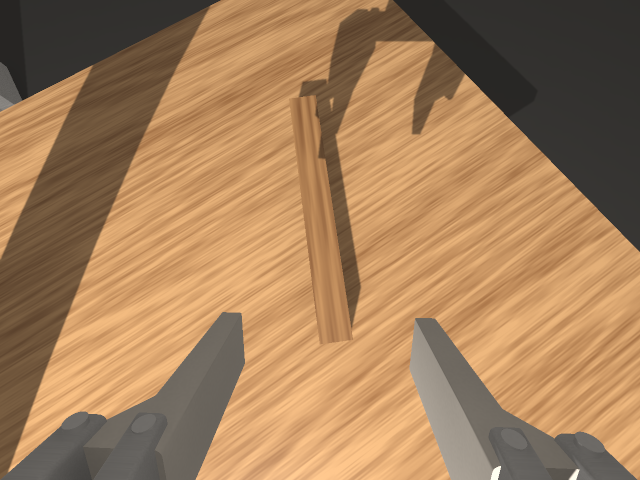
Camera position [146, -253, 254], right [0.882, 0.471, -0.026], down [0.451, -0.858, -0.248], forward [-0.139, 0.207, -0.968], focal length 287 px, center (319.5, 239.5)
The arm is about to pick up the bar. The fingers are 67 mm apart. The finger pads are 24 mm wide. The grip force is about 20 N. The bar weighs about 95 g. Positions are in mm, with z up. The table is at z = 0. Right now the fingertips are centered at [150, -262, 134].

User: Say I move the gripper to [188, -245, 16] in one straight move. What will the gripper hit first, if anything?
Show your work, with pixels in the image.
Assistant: Path of the gripper's tip: [326, 341] to [379, 330]
Height above the table: 134 mm to 16 mm
After 106 mm, a finger hits the bar at [319, 344].
Answer: The bar

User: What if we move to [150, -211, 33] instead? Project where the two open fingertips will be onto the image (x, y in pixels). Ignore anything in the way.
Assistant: [315, 266] and [401, 268]

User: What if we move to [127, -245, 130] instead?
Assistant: [221, 274] and [376, 278]

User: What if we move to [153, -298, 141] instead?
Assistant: [189, 441] and [384, 449]

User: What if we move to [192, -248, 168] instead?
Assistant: [361, 377] and [613, 386]

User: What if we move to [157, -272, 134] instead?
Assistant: [245, 369] and [418, 375]

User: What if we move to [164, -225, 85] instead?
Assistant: [320, 283] and [436, 286]

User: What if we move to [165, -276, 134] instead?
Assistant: [256, 392] and [432, 399]
